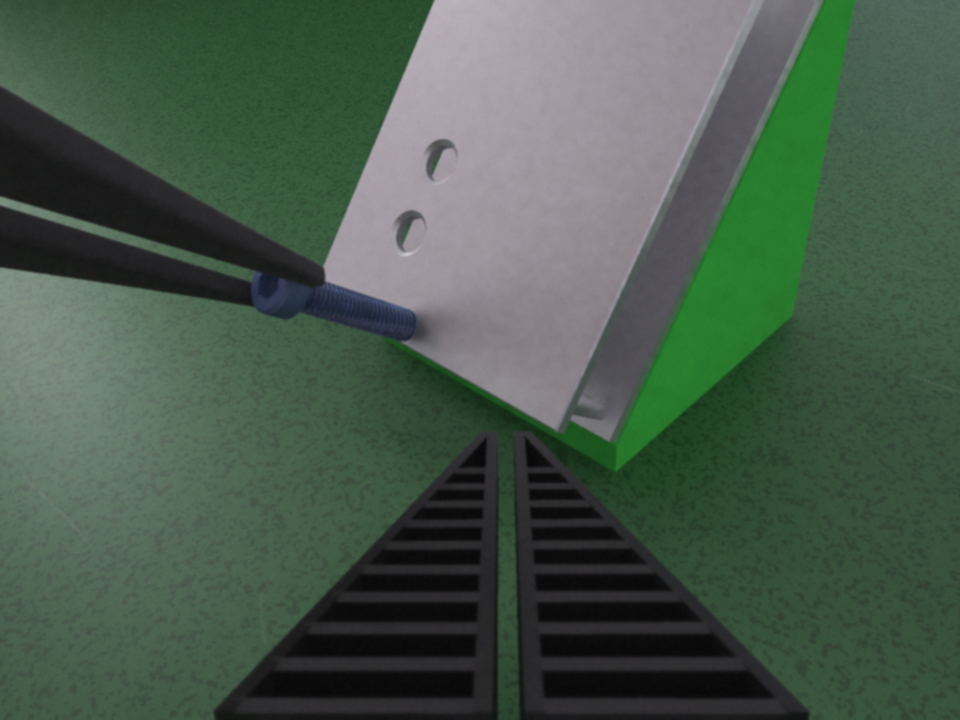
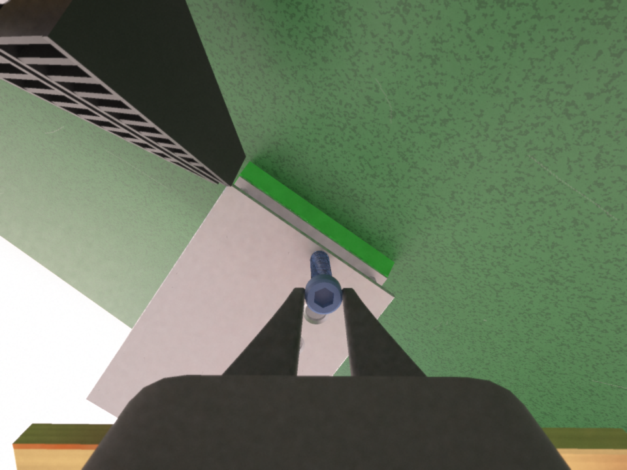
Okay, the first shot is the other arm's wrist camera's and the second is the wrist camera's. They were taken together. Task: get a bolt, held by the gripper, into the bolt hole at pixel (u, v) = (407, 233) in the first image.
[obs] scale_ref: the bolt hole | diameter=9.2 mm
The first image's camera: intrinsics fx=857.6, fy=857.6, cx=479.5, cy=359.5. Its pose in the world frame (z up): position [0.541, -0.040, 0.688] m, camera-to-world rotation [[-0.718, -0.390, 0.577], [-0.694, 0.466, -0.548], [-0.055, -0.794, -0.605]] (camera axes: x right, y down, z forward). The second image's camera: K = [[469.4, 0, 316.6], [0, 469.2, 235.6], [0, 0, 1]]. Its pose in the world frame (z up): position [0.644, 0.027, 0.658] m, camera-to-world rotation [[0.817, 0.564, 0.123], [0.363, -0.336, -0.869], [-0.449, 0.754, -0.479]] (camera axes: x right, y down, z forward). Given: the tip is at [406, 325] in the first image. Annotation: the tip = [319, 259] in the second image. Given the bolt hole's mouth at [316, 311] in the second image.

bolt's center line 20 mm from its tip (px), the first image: [344, 306]
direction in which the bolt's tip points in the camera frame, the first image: [0.60, 0.18, 0.78]
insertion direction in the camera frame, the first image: [0.57, 0.15, 0.81]
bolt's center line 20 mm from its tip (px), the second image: [321, 276]
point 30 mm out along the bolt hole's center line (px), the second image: [315, 343]
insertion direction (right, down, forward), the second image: [0.01, -0.23, 0.97]
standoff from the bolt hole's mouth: 1 mm
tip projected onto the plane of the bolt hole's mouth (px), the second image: [319, 258]
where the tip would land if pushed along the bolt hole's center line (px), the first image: [409, 326]
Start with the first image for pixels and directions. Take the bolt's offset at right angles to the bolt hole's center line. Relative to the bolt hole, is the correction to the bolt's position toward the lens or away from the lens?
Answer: Away from the lens
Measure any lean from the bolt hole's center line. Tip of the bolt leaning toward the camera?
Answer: Yes
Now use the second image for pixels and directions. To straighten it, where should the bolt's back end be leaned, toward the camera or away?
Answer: It should be leaned toward the camera.
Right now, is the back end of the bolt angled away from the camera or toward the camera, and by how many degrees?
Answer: Away from the camera, 2 degrees
